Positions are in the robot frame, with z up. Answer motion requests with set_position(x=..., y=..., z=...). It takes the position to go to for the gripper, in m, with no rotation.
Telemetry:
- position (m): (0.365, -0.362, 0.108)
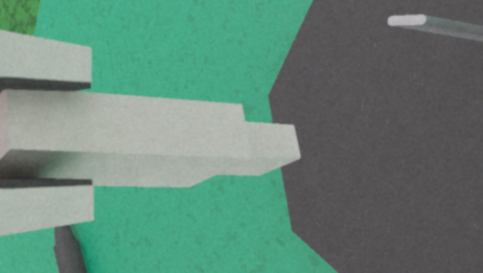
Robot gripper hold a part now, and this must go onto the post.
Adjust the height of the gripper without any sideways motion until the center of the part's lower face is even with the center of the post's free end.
set_position(x=0.365, y=-0.362, z=0.098)
